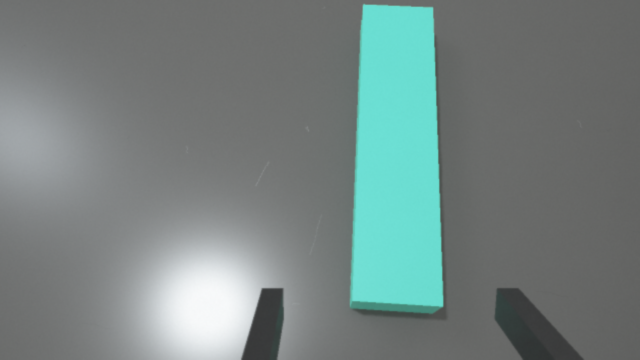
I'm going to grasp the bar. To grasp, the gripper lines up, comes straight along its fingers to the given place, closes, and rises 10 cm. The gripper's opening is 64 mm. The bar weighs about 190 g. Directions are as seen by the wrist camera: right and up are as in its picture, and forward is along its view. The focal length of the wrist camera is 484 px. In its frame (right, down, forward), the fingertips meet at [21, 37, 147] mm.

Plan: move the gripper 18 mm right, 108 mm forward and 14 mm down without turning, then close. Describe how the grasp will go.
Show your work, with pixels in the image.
Open fingertips: [333, 277] and [455, 277]
Their height above the table: 10 mm
Way in: clear.
The fingers overlap it by 21 mm from their tips.
Width at the pads: 44 mm
Once gripped, the pads press on it head-on.
Weight: about 190 g
Center of mass: [394, 145]
The pads can hold that.
Answer: It's held firmly, and lifts cleanly.
